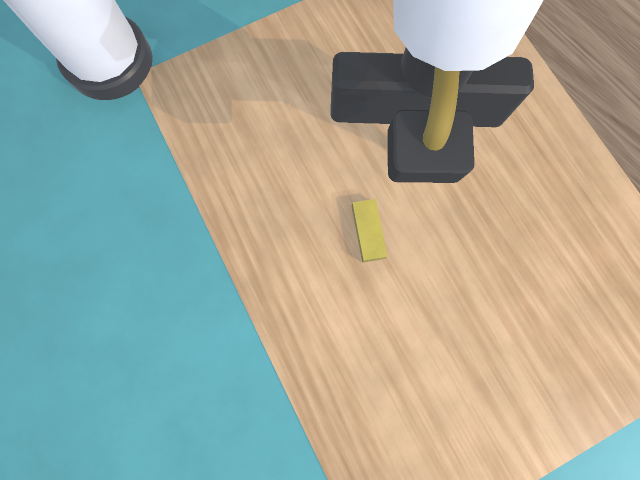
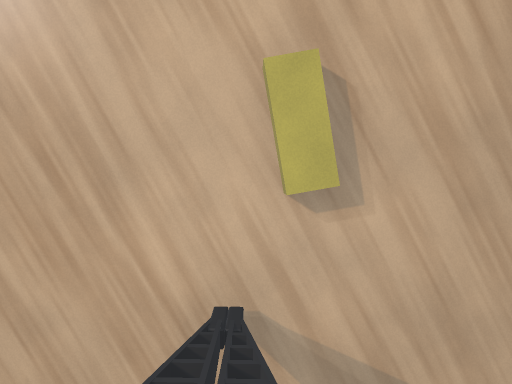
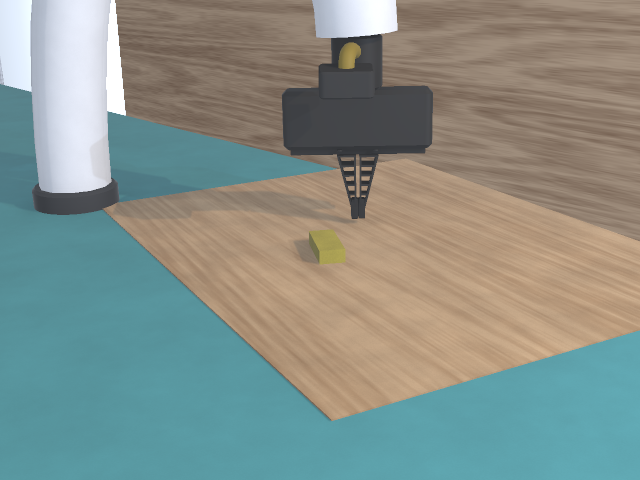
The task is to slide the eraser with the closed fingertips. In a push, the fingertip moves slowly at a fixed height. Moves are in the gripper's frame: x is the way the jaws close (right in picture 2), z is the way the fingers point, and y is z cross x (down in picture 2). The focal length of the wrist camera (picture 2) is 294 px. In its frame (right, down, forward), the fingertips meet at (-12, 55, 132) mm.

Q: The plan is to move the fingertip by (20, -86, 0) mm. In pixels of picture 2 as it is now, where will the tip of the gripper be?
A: (277, 121)

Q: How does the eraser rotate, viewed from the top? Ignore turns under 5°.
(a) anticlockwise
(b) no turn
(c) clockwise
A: b
